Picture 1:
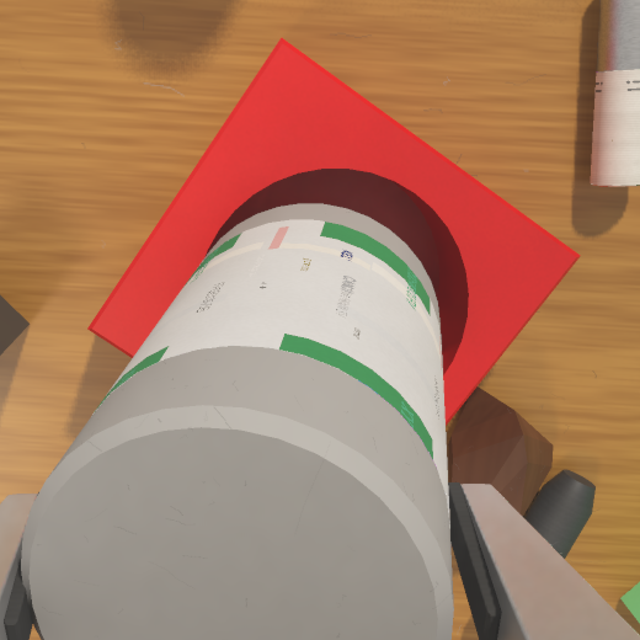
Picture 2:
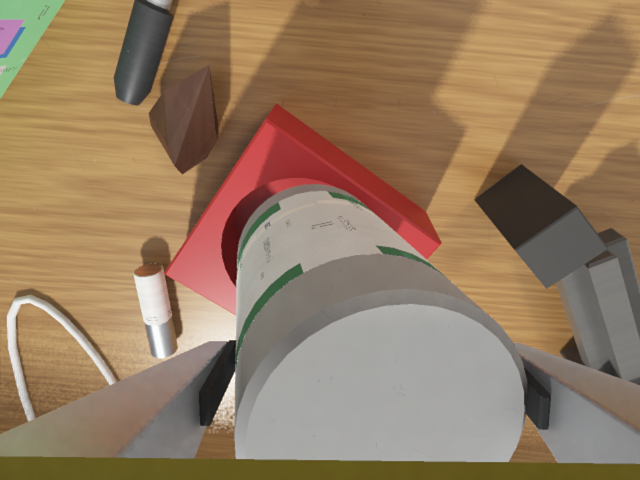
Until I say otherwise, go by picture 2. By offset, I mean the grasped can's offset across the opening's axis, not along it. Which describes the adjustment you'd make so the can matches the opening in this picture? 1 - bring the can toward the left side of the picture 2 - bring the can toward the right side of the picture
1

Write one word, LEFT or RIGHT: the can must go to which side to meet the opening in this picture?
LEFT

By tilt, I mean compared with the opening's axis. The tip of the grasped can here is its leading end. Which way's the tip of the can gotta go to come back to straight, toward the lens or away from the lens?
Toward

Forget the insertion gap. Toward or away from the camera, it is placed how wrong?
Too much toward the camera

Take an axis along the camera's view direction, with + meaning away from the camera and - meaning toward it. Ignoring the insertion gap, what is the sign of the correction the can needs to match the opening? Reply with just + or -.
+

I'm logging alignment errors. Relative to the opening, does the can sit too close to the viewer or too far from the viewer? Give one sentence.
It sits too close to the viewer.

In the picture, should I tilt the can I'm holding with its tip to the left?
No

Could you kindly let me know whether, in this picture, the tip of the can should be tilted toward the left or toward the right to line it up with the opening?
The tip should be tilted toward the right.
